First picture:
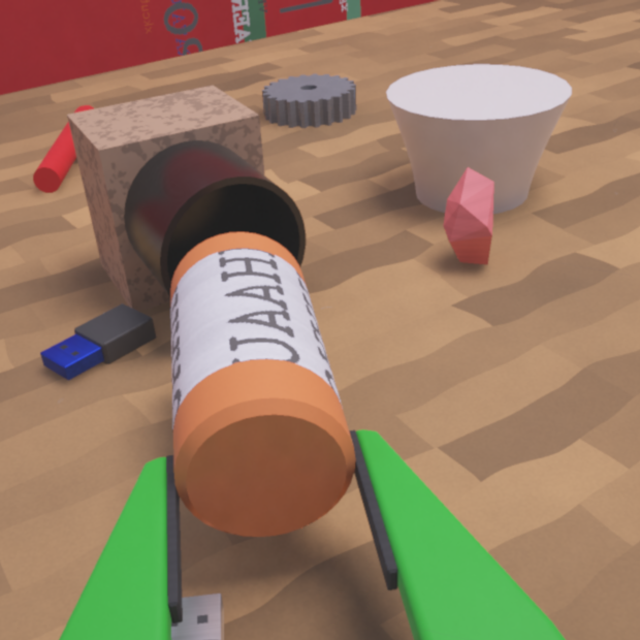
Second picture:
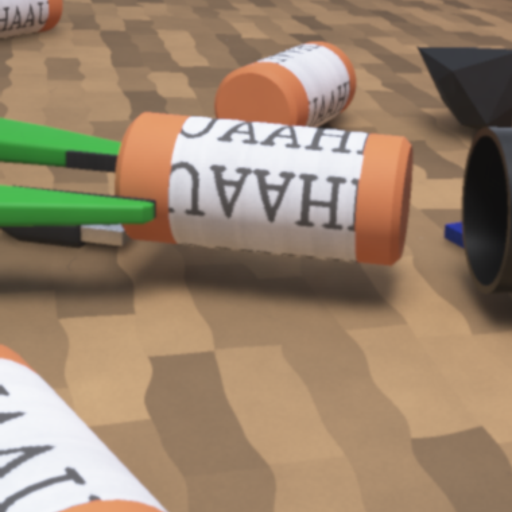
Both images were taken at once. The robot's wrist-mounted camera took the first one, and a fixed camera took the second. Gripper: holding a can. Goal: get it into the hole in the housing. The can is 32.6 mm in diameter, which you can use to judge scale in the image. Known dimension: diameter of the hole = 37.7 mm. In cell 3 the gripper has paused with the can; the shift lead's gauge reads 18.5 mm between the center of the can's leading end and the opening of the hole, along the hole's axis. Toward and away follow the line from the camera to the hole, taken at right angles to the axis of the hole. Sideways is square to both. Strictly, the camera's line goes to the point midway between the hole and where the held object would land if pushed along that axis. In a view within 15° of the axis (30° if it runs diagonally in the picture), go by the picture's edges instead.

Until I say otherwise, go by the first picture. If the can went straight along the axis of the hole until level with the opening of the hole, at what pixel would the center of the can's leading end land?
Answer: (210, 261)
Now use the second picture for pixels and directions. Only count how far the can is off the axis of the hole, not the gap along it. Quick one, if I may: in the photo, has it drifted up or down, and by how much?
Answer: Up, 2 mm
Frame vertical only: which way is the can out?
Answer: Toward the top
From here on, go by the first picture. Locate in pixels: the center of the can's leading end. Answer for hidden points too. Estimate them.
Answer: (237, 290)
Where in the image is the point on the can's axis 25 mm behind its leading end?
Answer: (246, 344)
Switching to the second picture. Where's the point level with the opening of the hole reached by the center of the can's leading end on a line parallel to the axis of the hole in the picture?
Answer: (476, 202)
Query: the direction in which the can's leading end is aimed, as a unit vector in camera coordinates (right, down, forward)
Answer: [0.99, 0.10, -0.05]
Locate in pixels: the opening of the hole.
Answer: (484, 210)
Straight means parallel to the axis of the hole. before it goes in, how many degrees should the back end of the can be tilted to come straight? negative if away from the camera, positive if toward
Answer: +18°
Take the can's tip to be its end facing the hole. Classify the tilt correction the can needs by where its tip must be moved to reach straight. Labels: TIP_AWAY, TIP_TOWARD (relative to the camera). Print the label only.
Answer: TIP_AWAY
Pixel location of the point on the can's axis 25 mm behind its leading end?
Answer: (308, 192)
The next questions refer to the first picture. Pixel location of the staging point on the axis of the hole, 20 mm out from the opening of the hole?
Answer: (266, 284)
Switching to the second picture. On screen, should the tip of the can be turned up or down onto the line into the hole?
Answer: up
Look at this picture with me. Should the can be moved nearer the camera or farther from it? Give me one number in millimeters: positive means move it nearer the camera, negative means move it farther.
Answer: +7 mm
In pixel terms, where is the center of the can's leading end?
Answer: (406, 202)
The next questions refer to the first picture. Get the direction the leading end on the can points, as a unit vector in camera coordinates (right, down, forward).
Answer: [-0.14, -0.58, 0.80]
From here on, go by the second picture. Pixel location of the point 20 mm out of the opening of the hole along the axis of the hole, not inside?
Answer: (406, 210)
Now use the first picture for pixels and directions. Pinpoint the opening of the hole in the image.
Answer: (235, 253)
